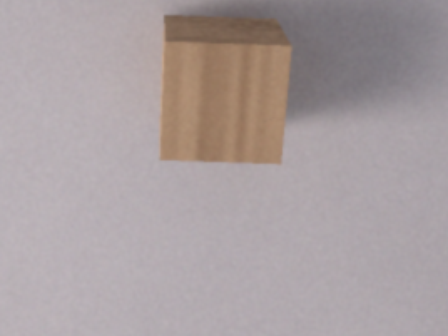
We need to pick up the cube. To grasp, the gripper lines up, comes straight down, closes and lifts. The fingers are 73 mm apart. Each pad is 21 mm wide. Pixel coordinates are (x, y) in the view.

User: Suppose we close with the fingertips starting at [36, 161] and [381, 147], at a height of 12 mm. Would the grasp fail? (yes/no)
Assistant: no
